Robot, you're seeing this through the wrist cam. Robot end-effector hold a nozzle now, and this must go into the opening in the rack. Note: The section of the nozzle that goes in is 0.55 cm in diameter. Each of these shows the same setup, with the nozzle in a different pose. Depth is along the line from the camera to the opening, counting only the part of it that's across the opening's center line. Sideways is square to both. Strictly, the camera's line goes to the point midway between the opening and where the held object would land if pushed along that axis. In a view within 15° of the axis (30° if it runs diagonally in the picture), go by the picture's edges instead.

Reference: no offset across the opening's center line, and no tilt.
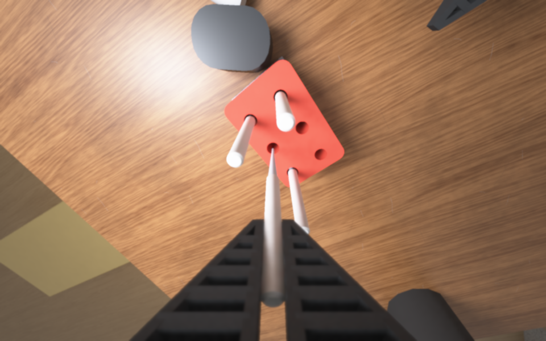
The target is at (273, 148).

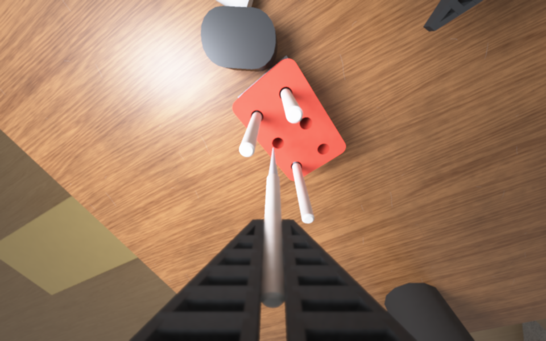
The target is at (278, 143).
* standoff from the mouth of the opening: 0.010 m

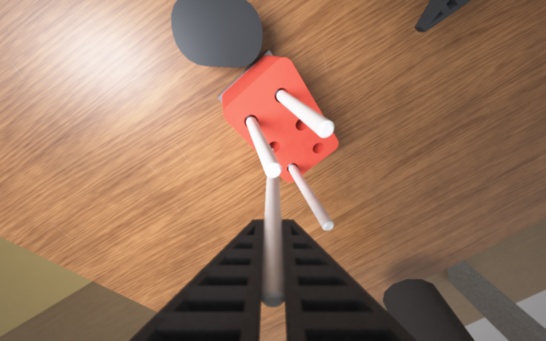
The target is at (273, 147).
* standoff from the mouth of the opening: 0.001 m

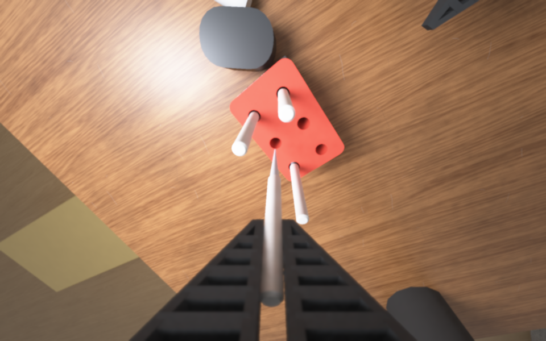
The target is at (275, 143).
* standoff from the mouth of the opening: 0.009 m

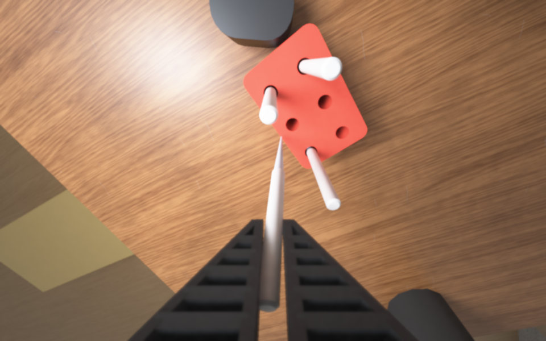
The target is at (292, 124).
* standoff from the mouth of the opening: 0.003 m

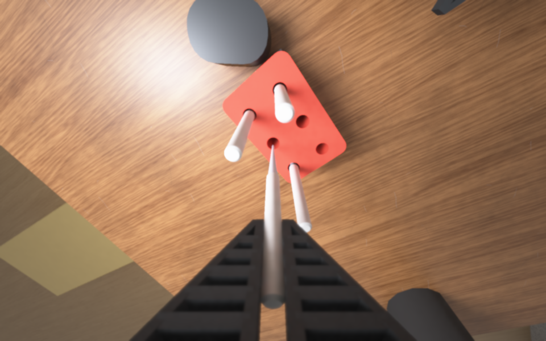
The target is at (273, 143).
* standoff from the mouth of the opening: 0.000 m

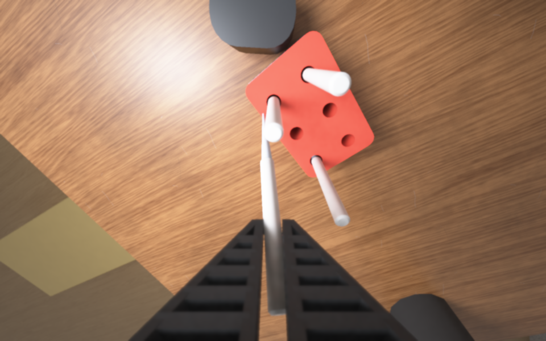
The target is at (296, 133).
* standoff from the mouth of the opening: 0.000 m

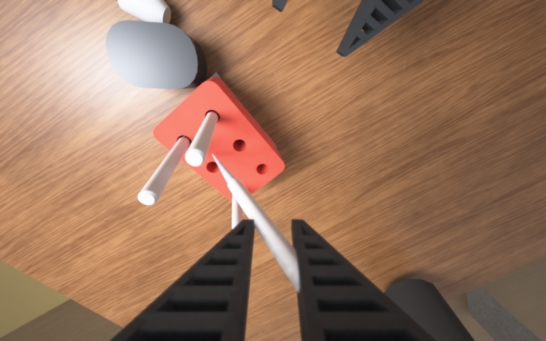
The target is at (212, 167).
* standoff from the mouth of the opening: 0.002 m
